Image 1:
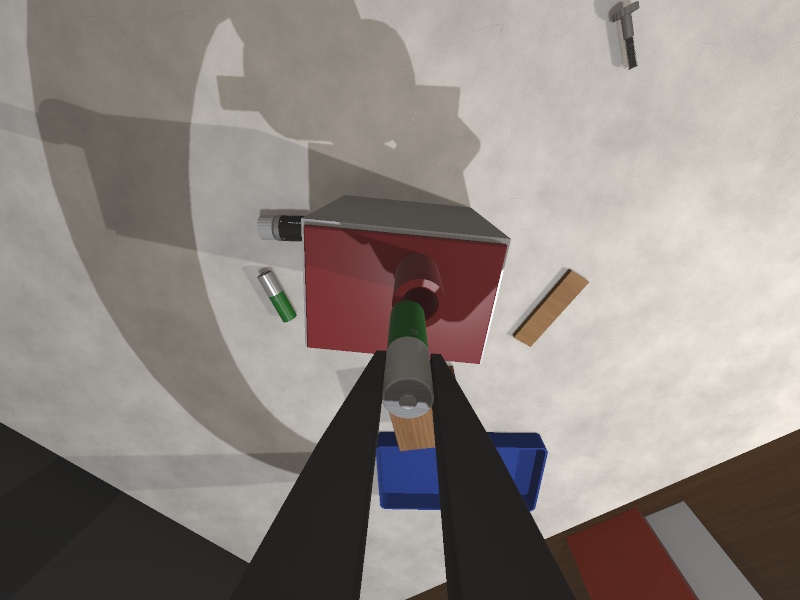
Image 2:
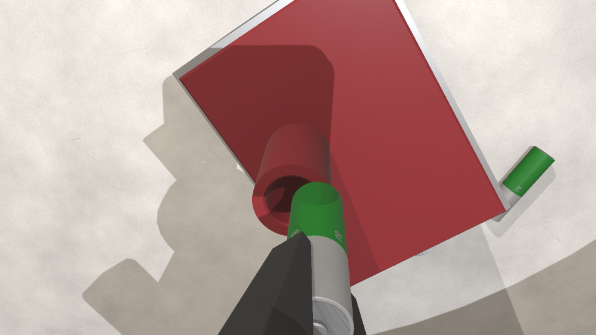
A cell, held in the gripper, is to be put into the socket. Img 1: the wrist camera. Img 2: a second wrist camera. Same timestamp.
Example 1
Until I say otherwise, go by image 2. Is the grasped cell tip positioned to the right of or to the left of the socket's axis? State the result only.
Right

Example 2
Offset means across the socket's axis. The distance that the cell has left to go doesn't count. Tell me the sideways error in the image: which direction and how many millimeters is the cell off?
Right, 7 mm
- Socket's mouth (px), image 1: (419, 304)
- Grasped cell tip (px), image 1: (407, 315)
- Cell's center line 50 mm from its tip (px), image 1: (408, 399)
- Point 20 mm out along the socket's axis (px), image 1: (420, 328)
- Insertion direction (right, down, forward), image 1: [0.04, -0.39, 0.92]
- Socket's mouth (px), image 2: (292, 201)
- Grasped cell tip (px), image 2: (317, 204)
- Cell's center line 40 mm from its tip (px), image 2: (315, 295)
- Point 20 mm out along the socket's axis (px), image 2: (288, 239)
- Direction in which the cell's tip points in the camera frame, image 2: [0.04, -0.39, 0.92]
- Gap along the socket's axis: 0 mm
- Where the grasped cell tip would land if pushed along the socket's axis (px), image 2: (317, 204)
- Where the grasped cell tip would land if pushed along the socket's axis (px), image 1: (407, 315)

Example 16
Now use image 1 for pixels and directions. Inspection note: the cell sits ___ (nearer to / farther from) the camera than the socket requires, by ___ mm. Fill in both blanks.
Farther from, 5 mm
